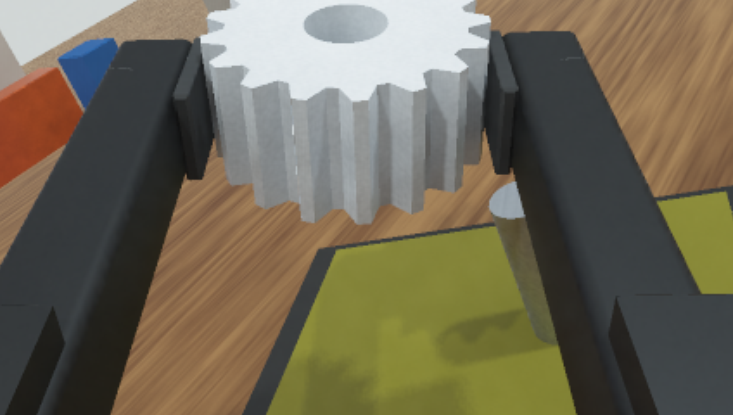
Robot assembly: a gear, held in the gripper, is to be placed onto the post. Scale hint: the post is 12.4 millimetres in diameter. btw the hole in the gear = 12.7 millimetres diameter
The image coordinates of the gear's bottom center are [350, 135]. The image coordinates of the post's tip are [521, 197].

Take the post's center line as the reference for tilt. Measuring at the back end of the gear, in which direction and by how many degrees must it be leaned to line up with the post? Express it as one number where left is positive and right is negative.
+18°
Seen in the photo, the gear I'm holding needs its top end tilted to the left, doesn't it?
Yes
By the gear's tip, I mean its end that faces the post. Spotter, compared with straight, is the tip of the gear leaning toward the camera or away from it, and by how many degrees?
Away from the camera, 11°
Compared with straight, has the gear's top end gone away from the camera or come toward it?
Toward
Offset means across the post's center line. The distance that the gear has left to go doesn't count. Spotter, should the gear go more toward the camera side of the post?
No
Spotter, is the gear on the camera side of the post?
Yes
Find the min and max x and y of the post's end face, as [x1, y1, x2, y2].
[488, 178, 554, 218]
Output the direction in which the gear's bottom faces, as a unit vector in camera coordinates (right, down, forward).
[0.03, 0.86, 0.51]
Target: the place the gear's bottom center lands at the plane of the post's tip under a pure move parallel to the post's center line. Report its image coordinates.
[408, 273]
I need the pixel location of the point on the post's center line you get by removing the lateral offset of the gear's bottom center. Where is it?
[474, 62]
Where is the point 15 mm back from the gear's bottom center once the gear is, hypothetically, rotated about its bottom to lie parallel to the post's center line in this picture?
[316, 53]
